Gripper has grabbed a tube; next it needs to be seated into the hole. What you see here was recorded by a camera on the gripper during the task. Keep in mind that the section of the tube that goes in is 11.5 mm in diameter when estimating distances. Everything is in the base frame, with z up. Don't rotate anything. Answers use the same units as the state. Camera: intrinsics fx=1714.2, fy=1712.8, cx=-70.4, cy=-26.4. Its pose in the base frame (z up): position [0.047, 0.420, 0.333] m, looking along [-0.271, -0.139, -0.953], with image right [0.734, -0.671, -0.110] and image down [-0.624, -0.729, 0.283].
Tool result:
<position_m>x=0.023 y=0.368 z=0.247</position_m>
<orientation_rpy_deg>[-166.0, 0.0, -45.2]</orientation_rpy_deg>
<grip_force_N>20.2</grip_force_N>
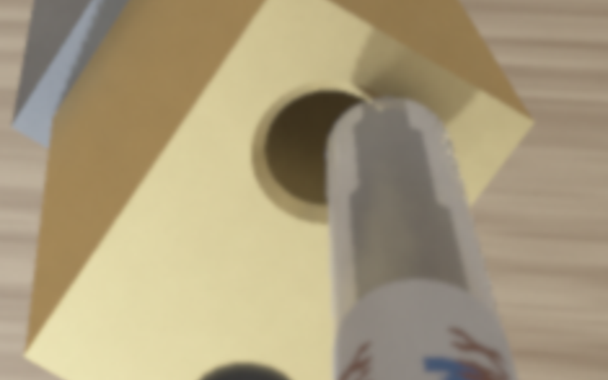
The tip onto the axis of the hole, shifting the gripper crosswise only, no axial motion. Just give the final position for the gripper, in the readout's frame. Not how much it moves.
x=0.018 y=0.370 z=0.247

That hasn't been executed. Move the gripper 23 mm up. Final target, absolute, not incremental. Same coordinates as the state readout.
x=0.023 y=0.368 z=0.270
